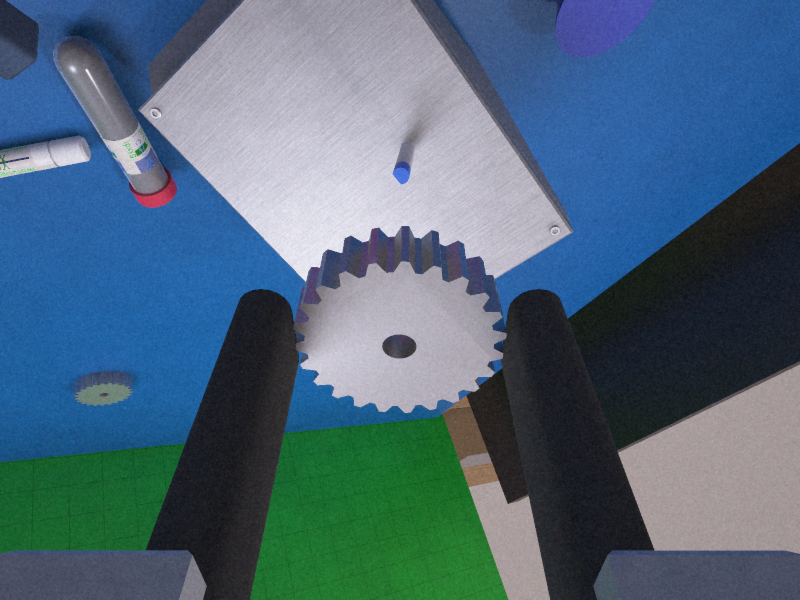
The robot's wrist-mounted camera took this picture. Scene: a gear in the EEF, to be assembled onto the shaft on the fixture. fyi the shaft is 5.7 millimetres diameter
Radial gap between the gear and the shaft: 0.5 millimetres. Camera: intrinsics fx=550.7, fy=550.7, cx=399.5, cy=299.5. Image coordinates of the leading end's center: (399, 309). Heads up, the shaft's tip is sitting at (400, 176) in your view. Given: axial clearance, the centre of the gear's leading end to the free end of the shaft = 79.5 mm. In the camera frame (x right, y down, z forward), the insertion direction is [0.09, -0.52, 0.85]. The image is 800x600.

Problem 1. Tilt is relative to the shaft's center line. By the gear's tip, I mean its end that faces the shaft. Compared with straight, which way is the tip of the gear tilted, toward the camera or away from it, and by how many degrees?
Toward the camera, 8°
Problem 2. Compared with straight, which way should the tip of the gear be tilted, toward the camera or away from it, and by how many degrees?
Away from the camera, 8°
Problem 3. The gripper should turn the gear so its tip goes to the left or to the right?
So the tip goes to the right.
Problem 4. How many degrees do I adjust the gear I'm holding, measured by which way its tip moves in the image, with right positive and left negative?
6°
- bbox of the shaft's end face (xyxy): [392, 167, 409, 184]
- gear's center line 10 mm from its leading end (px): (399, 343)
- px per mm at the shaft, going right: 3.0
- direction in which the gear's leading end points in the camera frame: [0.01, -0.65, 0.76]
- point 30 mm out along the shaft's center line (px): (391, 211)
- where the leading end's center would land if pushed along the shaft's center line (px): (421, 179)
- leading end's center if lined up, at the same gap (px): (366, 303)
